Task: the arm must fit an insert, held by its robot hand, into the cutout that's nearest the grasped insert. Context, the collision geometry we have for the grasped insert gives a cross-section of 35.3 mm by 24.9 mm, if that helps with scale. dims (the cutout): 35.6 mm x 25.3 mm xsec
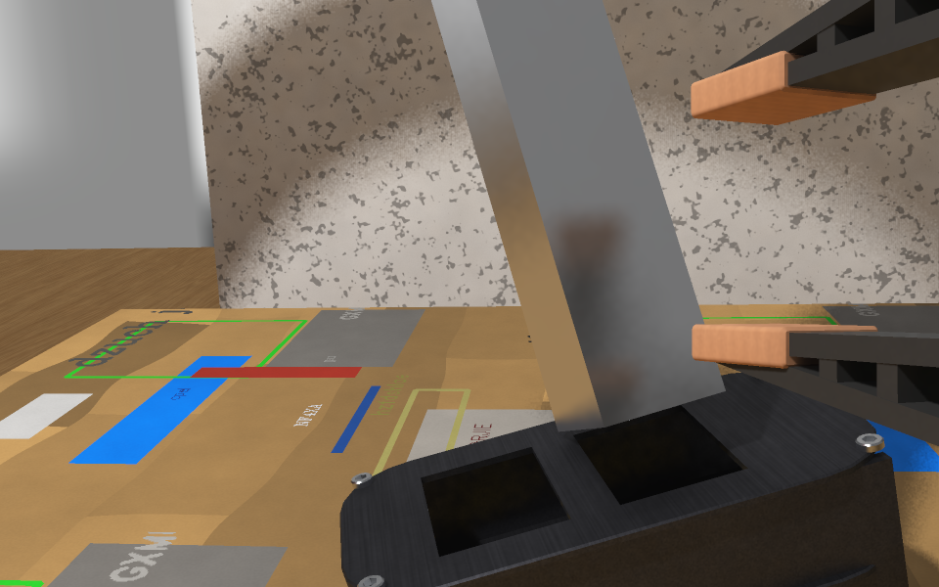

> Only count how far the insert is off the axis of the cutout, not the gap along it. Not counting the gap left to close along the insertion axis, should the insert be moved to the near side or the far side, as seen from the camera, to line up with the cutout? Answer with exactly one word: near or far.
near

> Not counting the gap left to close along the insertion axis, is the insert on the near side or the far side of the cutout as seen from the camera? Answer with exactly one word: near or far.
far

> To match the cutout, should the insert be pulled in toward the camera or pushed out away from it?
Pulled in

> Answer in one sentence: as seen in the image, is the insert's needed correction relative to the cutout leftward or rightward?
Its needed correction is rightward.

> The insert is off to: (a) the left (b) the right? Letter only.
a

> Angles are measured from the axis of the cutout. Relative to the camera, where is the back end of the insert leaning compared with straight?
Away from the camera

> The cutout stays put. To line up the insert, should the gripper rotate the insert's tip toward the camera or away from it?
Rotate the tip 21° away from the camera.

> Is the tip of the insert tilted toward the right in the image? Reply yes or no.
yes

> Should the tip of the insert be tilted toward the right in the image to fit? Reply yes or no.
no

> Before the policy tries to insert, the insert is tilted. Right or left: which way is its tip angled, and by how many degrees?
Right, 6 degrees
